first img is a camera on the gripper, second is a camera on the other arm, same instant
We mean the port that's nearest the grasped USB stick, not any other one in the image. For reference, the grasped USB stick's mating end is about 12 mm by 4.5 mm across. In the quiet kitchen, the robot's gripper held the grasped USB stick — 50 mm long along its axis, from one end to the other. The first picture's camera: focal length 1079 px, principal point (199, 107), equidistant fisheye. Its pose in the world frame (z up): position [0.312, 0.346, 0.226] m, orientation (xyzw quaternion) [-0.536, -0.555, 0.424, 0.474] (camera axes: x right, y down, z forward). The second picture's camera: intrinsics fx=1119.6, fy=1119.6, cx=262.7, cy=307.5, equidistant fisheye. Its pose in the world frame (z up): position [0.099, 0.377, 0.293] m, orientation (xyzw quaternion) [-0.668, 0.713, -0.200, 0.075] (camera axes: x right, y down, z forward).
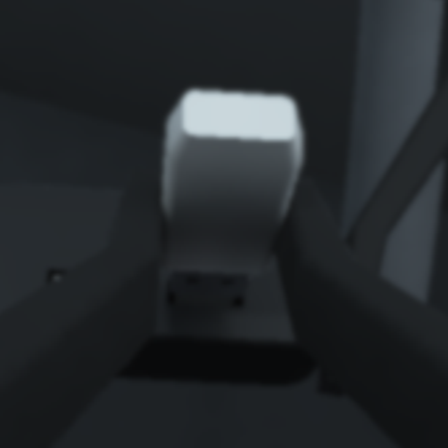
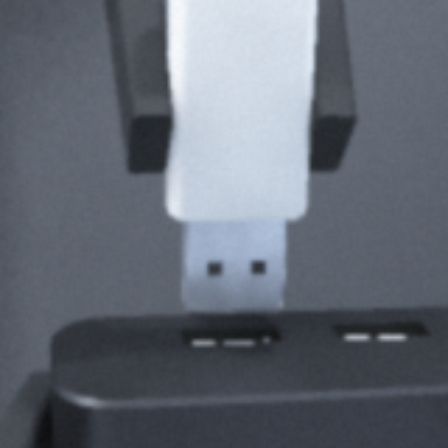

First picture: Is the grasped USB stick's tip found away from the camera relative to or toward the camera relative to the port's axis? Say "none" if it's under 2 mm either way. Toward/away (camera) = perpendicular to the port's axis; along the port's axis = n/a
none
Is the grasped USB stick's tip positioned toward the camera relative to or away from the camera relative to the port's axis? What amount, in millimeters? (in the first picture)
0 mm
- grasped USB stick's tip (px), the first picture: (207, 282)
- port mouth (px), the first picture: (205, 292)
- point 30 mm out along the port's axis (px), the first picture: (221, 208)
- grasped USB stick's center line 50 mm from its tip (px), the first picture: (239, 115)
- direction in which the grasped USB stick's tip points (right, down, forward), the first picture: [-0.07, 0.53, 0.84]
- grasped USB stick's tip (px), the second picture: (232, 305)
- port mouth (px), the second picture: (231, 335)
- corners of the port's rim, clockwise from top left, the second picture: (179, 329), (275, 326), (283, 341), (184, 344)
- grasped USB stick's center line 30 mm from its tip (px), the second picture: (240, 64)
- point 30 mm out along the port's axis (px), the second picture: (239, 98)
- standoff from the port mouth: 4 mm
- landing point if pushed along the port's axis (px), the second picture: (231, 335)
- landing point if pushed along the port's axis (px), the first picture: (205, 292)
